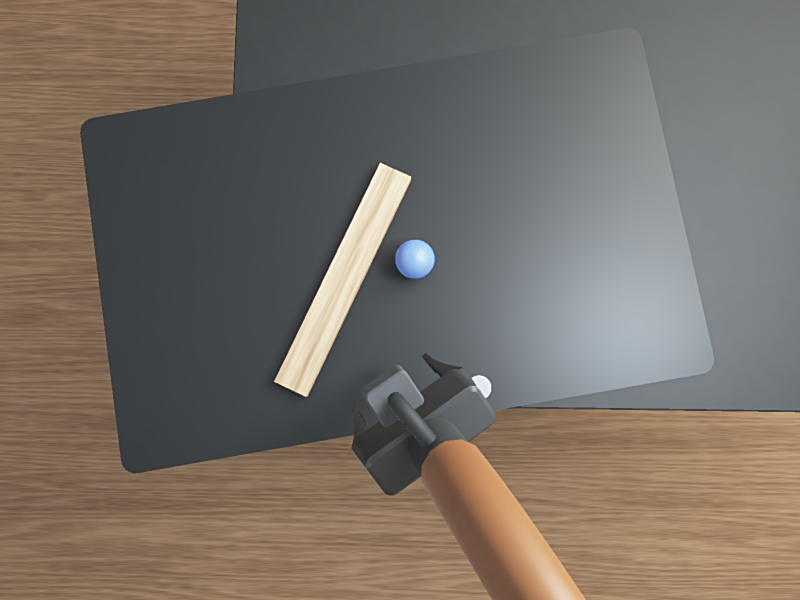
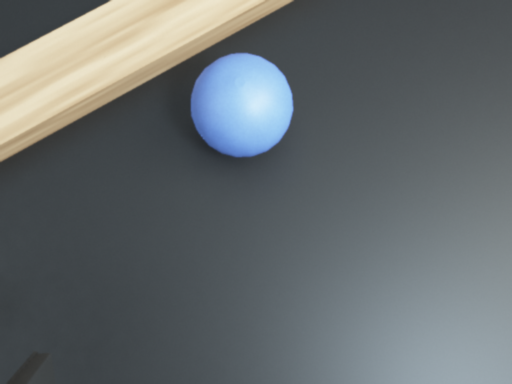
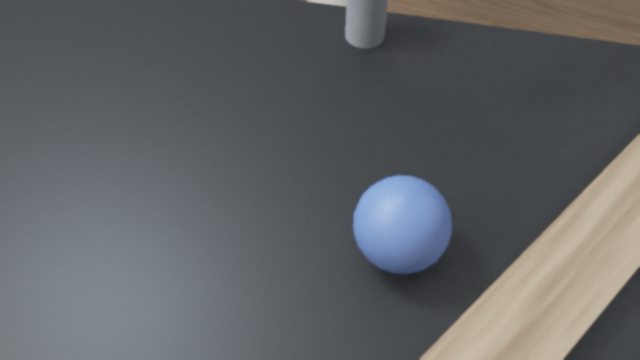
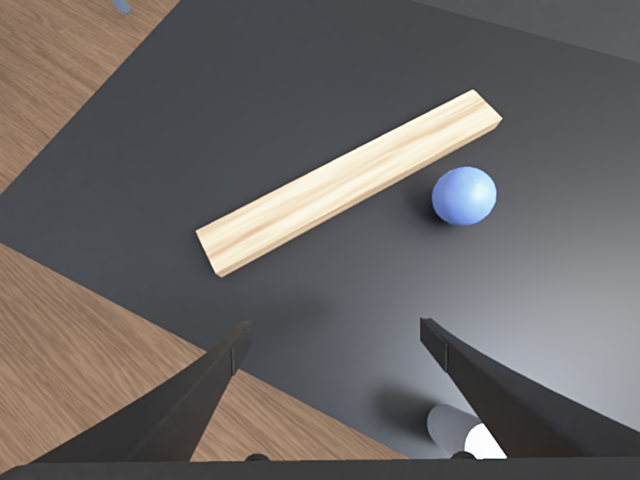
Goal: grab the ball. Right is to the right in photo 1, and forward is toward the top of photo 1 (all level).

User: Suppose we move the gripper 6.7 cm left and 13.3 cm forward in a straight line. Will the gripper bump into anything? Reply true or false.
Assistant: false
